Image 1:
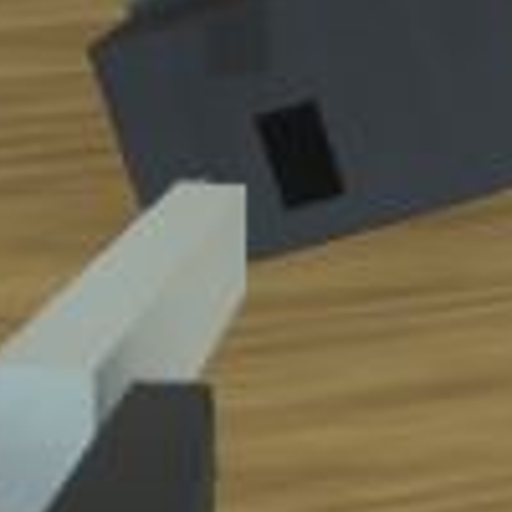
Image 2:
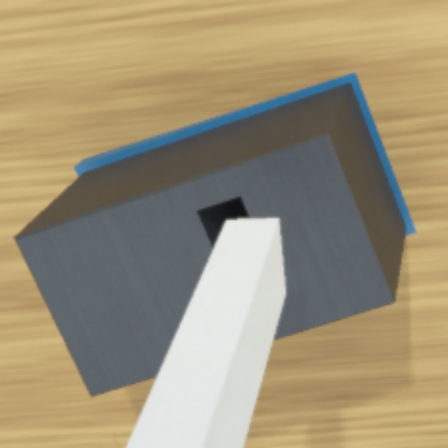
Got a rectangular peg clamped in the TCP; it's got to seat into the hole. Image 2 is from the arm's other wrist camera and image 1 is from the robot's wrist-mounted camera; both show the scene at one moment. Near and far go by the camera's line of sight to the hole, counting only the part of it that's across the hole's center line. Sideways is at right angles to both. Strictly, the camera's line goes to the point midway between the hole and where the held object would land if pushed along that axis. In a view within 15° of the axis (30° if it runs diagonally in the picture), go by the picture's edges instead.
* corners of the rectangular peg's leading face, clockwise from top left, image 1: (177, 181), (245, 184), (246, 291), (179, 288)
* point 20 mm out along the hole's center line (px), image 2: (207, 282)
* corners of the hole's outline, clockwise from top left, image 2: (196, 210), (240, 196), (269, 263), (225, 277)
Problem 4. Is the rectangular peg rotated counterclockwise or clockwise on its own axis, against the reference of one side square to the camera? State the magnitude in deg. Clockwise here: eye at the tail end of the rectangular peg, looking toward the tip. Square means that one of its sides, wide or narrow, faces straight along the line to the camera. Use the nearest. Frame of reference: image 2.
22° counterclockwise
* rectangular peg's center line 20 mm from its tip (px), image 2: (234, 319)
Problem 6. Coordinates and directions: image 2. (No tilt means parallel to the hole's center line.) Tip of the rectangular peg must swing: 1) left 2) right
2
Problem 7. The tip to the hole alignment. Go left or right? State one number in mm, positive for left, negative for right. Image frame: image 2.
5.5
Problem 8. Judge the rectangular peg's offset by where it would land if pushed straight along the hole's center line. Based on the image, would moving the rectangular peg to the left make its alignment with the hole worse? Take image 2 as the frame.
No
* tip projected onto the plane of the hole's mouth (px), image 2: (280, 208)
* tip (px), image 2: (256, 257)
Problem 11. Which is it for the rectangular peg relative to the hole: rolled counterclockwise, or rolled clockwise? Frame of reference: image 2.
clockwise
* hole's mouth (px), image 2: (232, 237)
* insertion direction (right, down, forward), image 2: [0.03, -0.25, 0.97]
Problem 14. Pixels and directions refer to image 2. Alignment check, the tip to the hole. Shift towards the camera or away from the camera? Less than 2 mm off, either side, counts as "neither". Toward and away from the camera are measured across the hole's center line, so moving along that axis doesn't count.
away
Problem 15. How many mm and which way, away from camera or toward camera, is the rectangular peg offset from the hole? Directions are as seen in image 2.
9.7 mm toward the camera.
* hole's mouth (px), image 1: (300, 155)
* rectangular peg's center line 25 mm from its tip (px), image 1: (175, 283)
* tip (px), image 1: (212, 236)
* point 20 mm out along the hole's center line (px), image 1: (287, 191)
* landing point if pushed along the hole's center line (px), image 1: (233, 192)
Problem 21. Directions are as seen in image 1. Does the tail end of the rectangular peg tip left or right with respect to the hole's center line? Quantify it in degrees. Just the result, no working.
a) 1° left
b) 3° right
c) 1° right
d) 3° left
d
